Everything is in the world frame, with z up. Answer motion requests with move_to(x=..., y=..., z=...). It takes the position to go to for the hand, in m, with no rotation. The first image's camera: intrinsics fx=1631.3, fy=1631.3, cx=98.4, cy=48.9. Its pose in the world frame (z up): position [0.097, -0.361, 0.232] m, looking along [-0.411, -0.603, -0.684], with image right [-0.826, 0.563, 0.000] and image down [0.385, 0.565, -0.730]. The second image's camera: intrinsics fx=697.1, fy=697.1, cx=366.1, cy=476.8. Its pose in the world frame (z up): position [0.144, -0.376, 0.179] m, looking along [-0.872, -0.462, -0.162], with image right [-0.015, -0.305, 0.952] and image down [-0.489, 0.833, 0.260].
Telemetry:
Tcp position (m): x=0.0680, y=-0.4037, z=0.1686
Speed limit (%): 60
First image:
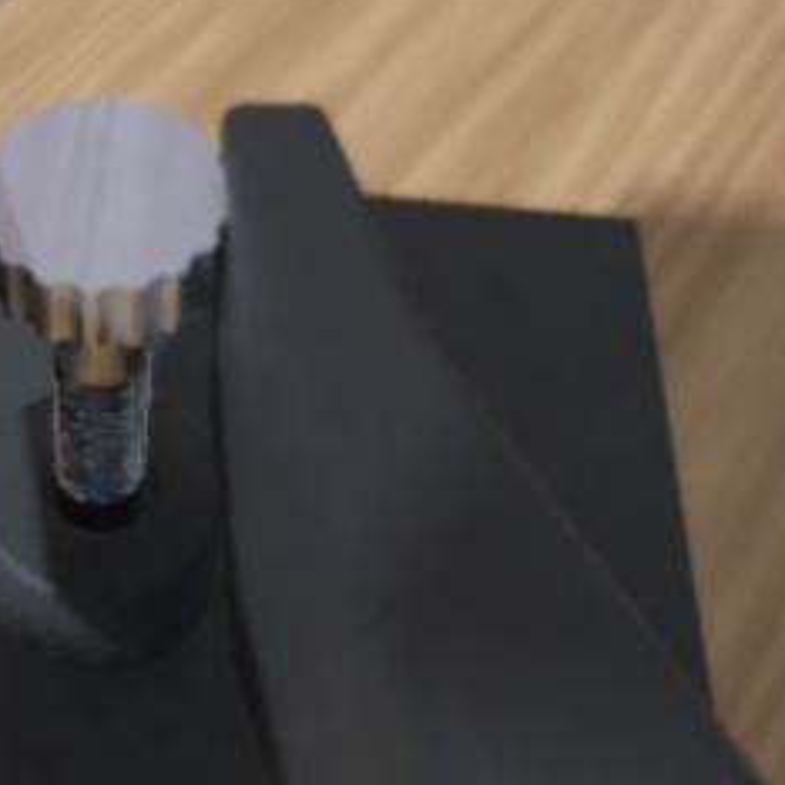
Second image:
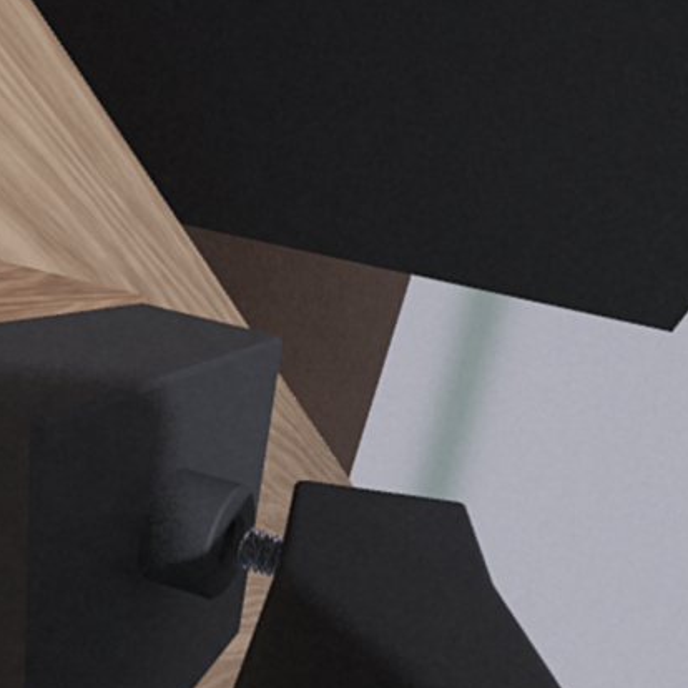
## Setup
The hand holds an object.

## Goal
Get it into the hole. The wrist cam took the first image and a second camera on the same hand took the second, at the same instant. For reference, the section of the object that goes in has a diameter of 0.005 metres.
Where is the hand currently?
x=0.0680, y=-0.4037, z=0.1686

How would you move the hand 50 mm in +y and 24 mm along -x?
move_to(x=0.0440, y=-0.3537, z=0.1686)

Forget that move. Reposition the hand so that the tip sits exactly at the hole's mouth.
move_to(x=0.0680, y=-0.4038, z=0.1669)

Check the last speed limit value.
60%
